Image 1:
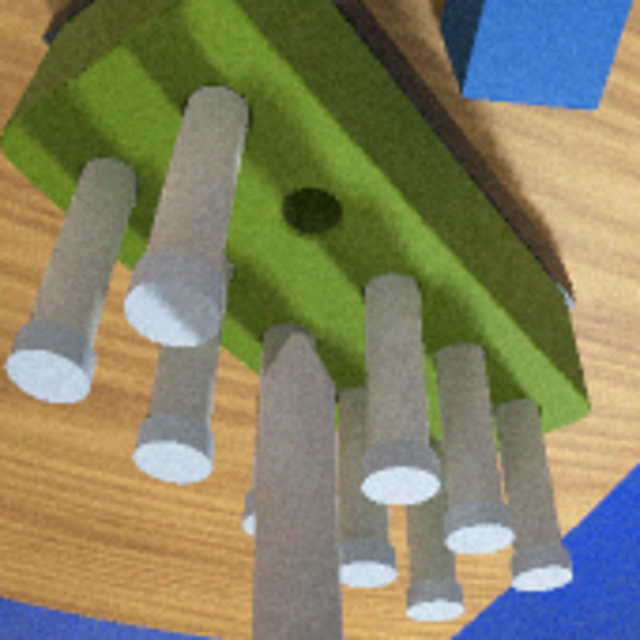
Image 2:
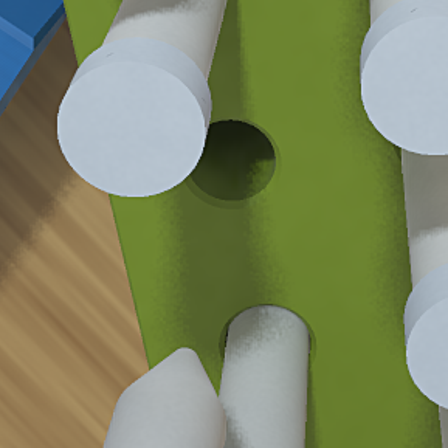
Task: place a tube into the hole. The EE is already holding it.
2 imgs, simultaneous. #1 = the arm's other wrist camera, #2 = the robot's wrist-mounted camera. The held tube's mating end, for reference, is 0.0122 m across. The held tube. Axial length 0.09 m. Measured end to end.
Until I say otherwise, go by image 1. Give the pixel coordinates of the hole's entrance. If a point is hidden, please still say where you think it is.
x=311, y=214
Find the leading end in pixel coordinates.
x=298, y=338
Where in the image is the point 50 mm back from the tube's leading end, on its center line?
x=297, y=612
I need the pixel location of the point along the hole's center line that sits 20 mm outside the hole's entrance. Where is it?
x=306, y=284
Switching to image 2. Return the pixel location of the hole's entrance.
x=230, y=163
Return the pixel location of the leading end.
x=185, y=359
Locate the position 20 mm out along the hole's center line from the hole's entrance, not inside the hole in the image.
x=217, y=238
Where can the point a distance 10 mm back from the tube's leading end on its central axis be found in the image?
x=171, y=416
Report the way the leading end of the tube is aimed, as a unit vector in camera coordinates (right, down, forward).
[0.05, -0.27, 0.96]
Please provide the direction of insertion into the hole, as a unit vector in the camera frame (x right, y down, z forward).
[0.02, -0.28, 0.96]
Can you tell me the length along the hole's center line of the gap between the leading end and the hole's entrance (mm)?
38 mm
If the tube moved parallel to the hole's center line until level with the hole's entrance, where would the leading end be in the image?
x=216, y=195
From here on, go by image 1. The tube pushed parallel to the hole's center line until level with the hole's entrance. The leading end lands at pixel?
x=308, y=194
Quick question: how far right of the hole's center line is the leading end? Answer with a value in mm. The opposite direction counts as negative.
-1
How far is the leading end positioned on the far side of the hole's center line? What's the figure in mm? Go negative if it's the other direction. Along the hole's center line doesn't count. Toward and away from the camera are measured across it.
-5
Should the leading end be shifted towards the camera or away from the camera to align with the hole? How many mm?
away, 5 mm
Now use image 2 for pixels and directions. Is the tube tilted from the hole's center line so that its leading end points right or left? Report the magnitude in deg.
right, 2°
